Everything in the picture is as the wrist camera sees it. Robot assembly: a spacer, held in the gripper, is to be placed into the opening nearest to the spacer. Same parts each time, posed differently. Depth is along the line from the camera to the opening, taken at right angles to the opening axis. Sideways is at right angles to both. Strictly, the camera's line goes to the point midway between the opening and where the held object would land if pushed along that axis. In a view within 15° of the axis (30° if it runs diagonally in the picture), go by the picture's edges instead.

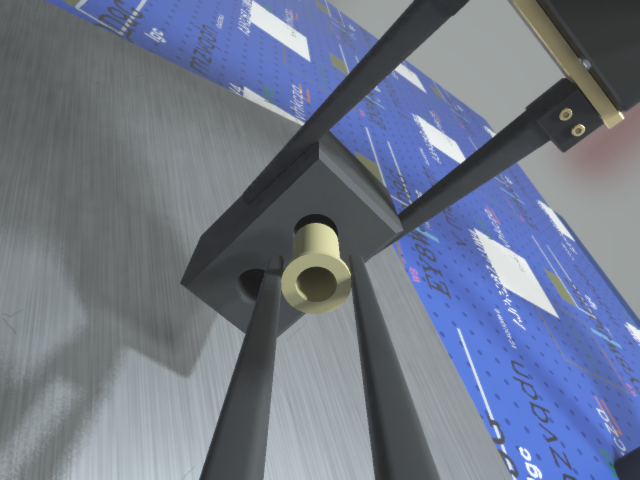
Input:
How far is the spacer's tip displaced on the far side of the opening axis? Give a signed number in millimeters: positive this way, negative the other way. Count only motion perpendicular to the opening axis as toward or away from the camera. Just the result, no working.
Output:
0.0
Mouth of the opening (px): (315, 234)
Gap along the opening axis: 8.3 mm

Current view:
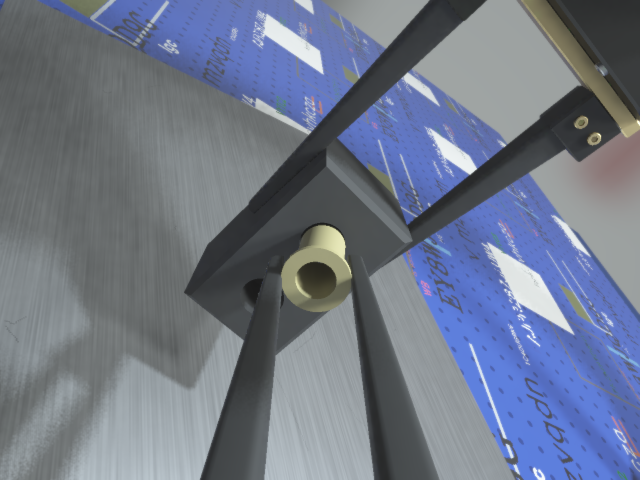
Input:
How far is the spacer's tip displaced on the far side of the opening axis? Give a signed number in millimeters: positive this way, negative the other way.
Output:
0.0
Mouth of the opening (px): (322, 243)
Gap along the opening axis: 2.5 mm

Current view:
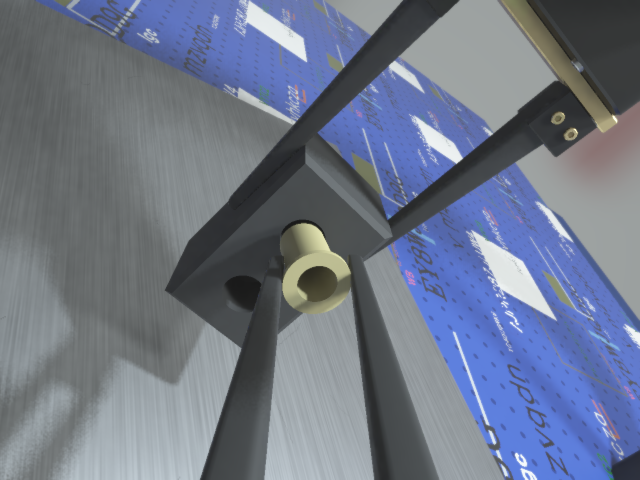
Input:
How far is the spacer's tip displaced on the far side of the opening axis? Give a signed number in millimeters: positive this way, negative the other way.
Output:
-0.1
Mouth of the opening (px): (302, 240)
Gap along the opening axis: 3.4 mm

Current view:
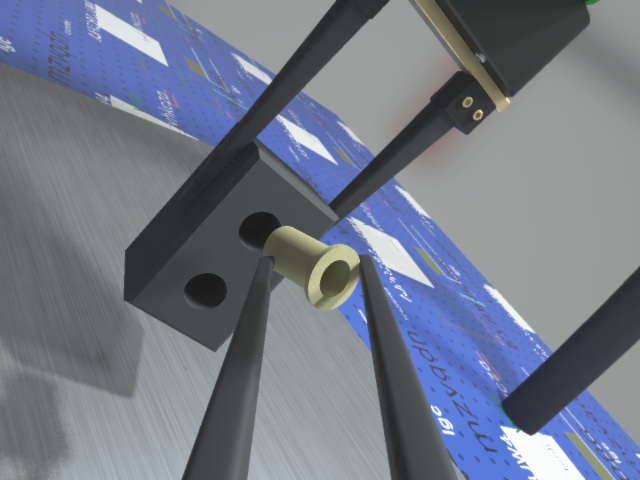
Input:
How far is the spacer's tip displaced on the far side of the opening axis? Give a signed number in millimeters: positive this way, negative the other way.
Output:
-0.2
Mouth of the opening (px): (260, 231)
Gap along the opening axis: 20.4 mm
